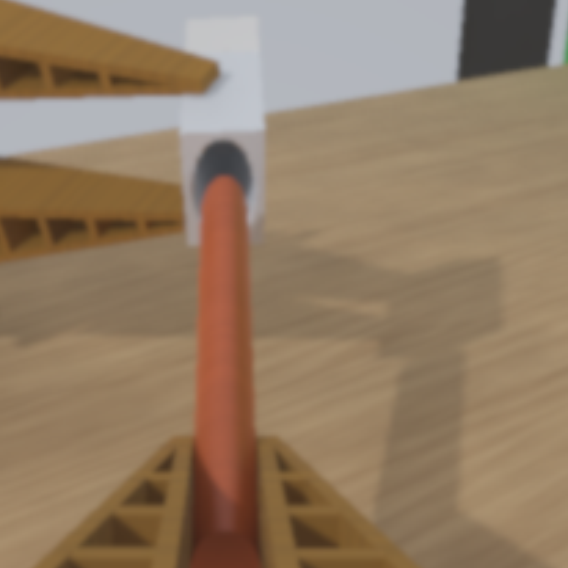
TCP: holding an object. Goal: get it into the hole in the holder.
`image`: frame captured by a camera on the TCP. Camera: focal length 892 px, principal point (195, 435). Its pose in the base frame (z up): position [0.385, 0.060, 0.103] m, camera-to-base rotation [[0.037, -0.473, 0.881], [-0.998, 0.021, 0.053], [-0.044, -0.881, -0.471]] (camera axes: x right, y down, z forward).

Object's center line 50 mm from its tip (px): (225, 404)
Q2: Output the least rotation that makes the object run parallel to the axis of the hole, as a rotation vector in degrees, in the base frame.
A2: [0, 0, 0]
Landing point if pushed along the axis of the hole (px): (224, 199)
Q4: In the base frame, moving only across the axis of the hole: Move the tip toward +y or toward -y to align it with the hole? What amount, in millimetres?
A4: +y, 0.1 mm
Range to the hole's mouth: 18.1 cm
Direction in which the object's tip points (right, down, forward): [0.02, -0.74, 0.68]
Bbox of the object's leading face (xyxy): [200, 176, 248, 257]
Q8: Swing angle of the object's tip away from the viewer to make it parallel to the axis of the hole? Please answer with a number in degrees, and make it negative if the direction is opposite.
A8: 0
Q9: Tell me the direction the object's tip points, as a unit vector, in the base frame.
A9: [0.94, 0.00, 0.33]
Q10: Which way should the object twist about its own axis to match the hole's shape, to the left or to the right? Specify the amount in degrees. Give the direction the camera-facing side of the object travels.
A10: Left, 2°
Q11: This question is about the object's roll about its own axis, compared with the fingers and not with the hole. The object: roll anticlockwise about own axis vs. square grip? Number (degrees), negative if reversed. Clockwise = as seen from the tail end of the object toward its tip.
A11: 0
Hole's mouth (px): (223, 191)
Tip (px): (224, 218)
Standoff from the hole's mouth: 6.6 mm
